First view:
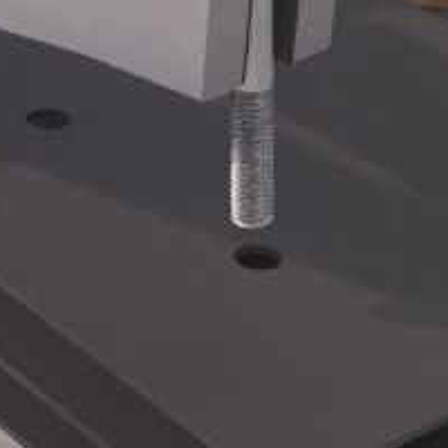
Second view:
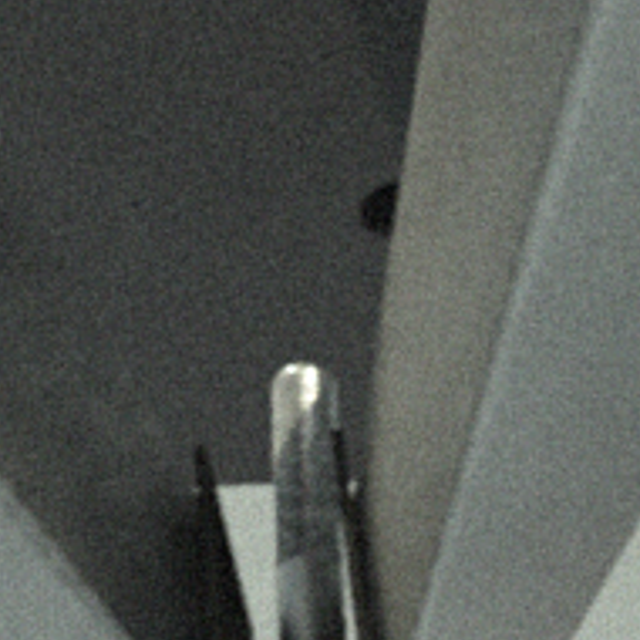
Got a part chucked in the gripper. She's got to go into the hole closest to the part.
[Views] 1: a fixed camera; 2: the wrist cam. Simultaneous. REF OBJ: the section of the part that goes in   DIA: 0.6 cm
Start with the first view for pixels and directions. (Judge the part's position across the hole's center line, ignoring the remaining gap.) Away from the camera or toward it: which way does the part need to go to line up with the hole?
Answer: away
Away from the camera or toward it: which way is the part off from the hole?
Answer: toward
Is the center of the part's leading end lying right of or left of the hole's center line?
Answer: left
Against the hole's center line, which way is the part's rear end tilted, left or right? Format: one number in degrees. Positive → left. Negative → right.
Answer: 5
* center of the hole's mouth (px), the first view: (258, 257)
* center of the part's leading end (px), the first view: (252, 218)
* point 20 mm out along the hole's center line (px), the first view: (270, 139)
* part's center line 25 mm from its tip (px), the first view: (251, 57)
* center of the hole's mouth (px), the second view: (399, 209)
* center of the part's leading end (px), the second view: (304, 383)
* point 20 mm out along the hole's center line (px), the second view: (427, 379)
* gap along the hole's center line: 13.7 mm
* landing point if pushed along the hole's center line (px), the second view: (291, 270)
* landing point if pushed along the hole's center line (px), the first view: (244, 300)
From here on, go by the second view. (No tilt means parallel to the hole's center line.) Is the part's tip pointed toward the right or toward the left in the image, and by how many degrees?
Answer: Toward the right, 3°
